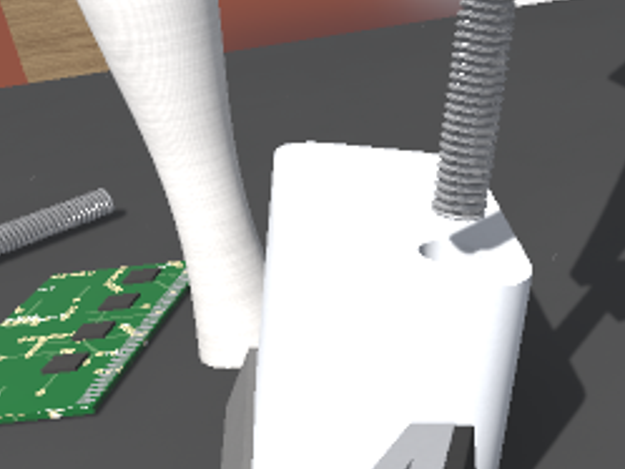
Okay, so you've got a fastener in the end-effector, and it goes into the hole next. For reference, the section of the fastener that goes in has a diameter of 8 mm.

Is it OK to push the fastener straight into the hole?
Yes. It's lined up and straight, so push it straight in.
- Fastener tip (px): [458, 212]
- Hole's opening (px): [450, 252]
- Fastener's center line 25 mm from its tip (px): [483, 40]
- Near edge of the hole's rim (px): [449, 264]
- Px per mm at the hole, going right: 7.0
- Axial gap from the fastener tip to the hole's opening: 6 mm
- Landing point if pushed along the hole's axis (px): [452, 252]
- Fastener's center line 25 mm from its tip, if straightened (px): [483, 40]
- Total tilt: 0°
